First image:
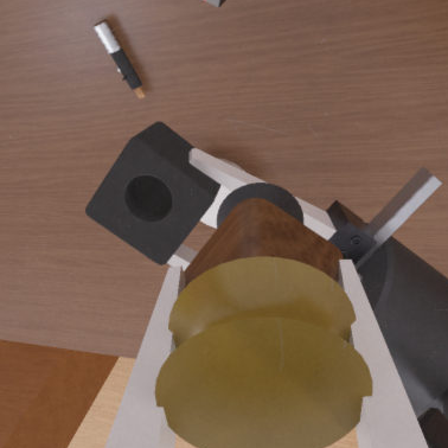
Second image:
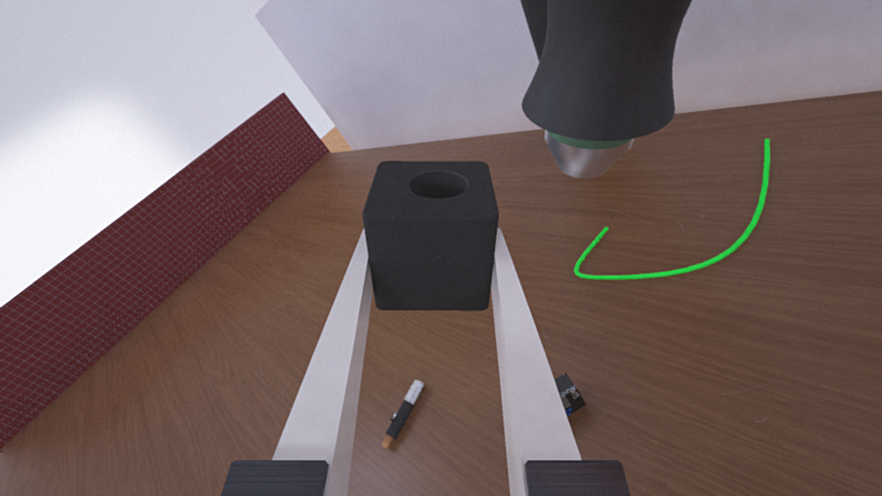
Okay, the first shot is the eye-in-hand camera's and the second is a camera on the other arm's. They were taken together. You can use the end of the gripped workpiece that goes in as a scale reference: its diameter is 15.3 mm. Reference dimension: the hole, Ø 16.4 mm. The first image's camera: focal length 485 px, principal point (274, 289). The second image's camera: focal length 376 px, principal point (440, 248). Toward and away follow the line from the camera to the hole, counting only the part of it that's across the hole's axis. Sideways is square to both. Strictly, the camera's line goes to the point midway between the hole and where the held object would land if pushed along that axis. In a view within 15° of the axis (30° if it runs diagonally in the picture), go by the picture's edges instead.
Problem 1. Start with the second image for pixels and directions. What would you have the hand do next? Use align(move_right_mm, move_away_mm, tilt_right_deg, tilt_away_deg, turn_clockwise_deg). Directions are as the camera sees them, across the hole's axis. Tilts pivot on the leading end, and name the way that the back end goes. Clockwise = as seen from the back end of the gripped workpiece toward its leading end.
align(-32.3, 22.4, 4, 10, 0)
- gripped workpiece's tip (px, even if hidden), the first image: (259, 202)
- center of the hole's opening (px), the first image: (148, 199)
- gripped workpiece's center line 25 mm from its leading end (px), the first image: (260, 247)
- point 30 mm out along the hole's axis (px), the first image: (121, 231)
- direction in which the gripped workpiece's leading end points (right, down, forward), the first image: [-0.04, -0.61, 0.79]
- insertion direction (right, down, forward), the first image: [0.03, -0.46, 0.89]
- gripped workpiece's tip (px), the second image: (582, 163)
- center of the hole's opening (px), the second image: (438, 183)
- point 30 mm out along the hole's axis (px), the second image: (437, 67)
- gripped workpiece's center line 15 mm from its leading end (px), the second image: (598, 86)
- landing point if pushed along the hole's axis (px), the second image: (563, 240)
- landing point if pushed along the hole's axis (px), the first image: (262, 185)
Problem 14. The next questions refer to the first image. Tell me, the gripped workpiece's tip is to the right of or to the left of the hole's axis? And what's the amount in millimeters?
31.0 mm right
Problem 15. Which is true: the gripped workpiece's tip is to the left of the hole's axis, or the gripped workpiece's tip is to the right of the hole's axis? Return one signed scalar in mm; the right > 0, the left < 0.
+31.0
